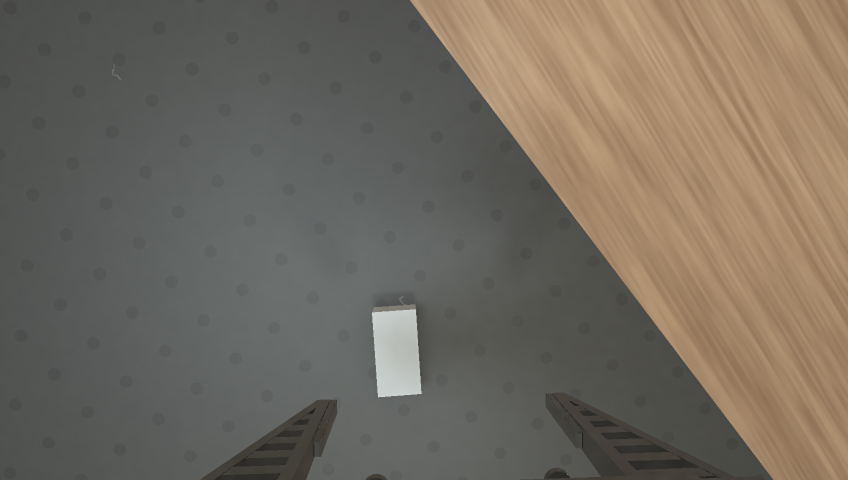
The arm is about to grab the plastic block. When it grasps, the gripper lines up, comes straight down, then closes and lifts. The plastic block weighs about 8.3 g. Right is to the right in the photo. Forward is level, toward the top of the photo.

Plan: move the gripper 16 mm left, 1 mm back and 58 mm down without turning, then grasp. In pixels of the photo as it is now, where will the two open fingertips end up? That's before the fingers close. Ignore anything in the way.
(323, 354) and (472, 350)

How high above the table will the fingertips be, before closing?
7 mm

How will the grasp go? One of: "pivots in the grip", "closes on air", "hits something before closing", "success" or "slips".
success

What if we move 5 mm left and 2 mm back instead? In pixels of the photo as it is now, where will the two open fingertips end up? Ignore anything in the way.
(322, 412) and (530, 406)

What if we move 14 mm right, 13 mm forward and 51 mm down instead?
(386, 328) and (540, 324)

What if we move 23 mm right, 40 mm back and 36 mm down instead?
(406, 461) and (569, 455)
